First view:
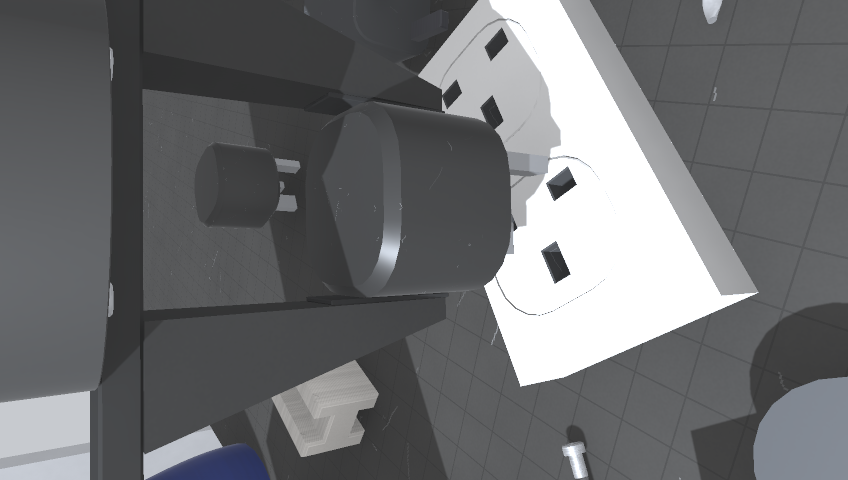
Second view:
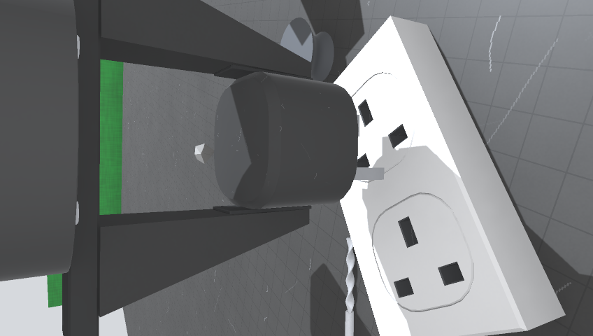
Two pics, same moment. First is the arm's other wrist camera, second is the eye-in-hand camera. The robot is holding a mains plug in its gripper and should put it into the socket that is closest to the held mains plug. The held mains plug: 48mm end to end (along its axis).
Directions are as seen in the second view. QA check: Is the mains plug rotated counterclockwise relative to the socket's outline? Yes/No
No
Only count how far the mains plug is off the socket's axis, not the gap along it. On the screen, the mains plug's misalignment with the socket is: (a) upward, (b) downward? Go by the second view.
(b) downward
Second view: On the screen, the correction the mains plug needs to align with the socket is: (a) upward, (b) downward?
(a) upward
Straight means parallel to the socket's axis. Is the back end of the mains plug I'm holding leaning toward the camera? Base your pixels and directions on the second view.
Yes.
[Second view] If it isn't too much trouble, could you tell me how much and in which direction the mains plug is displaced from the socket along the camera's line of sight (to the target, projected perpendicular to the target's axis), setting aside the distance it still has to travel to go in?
4 mm toward the camera
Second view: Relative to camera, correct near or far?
Far
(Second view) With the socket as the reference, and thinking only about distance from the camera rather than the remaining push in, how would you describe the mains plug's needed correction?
Further from the camera
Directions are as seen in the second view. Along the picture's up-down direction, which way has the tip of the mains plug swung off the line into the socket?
Downward
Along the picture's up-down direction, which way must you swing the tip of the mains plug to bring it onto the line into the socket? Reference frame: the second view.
Upward
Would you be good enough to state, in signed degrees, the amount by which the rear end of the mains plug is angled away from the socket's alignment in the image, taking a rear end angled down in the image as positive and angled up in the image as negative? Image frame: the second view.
-2°
